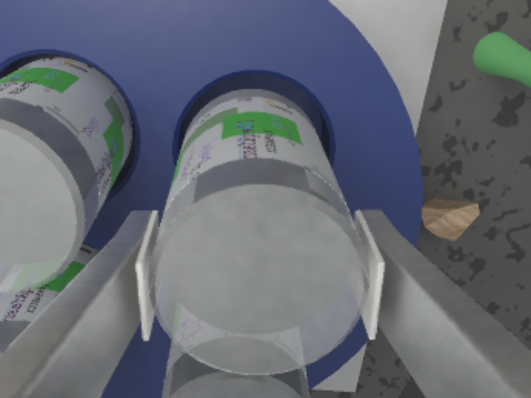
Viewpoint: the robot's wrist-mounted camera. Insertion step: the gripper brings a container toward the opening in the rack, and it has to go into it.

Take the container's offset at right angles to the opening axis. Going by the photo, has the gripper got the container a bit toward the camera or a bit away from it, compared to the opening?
A bit away from the camera, 1.6 mm.

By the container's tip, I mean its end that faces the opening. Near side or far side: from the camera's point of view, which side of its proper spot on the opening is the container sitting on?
Far side

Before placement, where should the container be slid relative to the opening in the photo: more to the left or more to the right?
It should be slid more to the right.
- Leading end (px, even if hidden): (250, 157)
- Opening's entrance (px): (253, 153)
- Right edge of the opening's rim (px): (330, 147)
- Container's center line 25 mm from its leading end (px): (252, 177)
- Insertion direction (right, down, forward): [-0.01, -0.46, 0.89]
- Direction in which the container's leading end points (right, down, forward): [-0.01, -0.46, 0.89]
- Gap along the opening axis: 0.2 mm
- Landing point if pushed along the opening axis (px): (250, 156)
